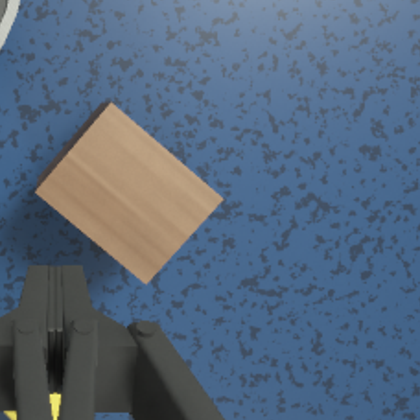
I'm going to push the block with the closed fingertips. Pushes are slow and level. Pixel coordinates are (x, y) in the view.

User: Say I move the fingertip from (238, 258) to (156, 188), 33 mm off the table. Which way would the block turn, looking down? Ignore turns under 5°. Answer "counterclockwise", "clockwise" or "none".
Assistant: counterclockwise
